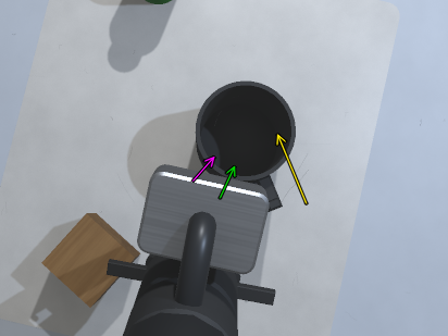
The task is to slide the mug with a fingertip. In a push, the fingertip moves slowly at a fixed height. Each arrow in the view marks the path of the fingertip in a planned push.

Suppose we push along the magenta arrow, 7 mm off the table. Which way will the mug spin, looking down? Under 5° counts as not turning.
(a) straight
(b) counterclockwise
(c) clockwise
c
